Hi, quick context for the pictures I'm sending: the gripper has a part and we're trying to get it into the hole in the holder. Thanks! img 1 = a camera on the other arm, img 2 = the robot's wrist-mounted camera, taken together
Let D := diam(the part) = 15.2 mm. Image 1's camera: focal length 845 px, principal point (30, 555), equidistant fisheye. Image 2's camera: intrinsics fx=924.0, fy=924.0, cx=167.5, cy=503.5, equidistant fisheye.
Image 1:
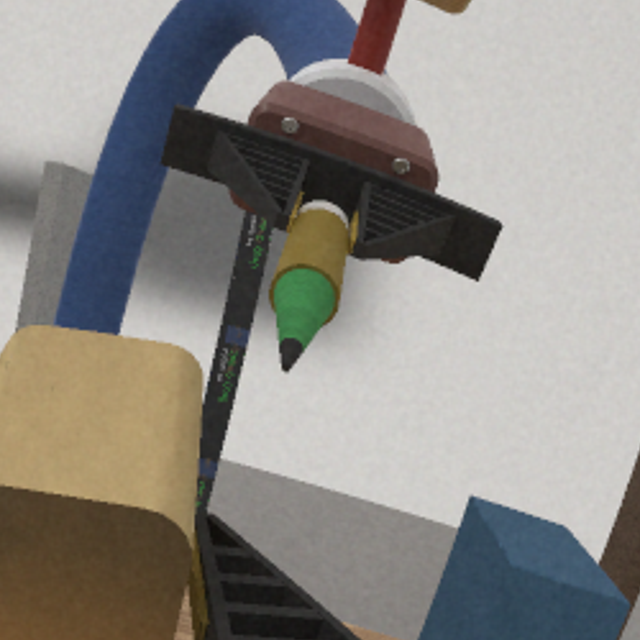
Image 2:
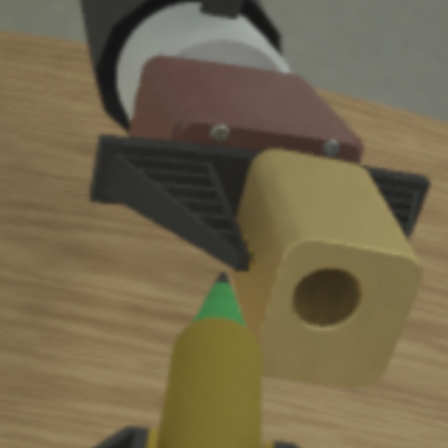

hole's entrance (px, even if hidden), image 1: (120, 415)
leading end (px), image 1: (285, 368)
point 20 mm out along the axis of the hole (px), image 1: (131, 367)
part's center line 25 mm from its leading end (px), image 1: (300, 314)
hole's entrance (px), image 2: (327, 299)
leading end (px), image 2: (223, 274)
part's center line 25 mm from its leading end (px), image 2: (218, 332)
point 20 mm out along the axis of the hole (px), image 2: (347, 351)
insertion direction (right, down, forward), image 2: [-0.07, -0.70, 0.71]
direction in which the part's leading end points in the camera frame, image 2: [0.08, -0.62, 0.78]
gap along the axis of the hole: 11.4 mm
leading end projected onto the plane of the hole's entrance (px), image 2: (216, 247)
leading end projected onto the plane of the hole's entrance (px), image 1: (290, 397)

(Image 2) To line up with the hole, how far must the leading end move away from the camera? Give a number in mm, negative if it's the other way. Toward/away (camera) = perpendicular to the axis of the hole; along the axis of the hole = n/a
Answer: 21.1

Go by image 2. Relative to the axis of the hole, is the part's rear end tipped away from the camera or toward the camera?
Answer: toward

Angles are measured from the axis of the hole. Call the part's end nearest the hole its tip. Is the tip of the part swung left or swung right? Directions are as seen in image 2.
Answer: It's swung right.

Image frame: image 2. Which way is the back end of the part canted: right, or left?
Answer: It's canted left.

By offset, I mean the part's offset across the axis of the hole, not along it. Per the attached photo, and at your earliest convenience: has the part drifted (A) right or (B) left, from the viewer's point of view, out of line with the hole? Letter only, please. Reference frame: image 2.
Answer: B

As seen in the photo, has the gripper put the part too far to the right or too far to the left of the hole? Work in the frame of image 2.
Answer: It has put it too far to the left.
